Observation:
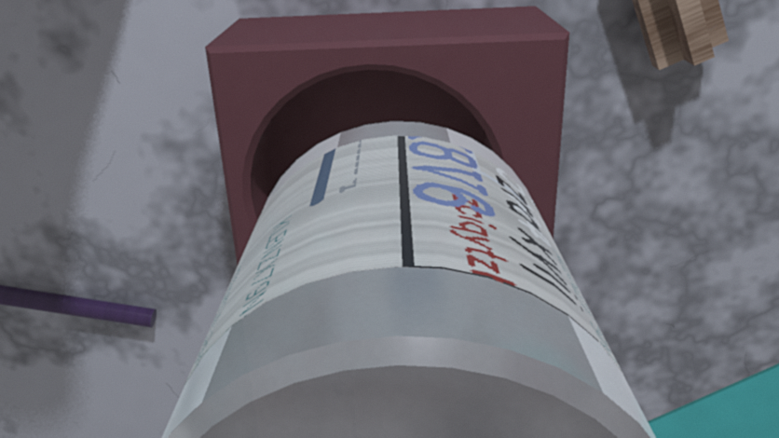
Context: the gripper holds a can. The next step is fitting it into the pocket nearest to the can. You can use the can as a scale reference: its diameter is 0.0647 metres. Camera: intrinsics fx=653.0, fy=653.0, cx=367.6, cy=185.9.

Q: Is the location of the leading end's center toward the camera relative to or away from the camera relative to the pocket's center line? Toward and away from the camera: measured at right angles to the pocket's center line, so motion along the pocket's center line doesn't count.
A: toward
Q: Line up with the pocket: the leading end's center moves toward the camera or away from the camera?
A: away
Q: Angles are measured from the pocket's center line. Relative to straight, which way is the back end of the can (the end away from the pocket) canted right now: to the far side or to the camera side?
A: Camera side
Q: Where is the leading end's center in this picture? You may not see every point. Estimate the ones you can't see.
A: [398, 255]
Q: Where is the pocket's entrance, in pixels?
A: [373, 194]
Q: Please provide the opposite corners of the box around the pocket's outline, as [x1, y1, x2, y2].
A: [249, 72, 499, 299]
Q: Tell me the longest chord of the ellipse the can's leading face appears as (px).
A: 265
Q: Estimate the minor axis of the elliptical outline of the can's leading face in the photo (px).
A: 235
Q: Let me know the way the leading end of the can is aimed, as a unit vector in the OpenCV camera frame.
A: [0.03, -0.37, 0.93]
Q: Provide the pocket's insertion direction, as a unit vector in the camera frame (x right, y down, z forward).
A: [0.03, -0.41, 0.91]
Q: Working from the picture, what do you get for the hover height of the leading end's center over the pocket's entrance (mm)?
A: 41.8
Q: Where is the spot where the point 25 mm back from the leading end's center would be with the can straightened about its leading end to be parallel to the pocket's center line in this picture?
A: [400, 320]
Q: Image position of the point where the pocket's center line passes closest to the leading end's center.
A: [369, 270]
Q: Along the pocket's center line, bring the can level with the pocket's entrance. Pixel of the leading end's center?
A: [396, 181]
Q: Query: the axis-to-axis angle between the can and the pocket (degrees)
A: 2
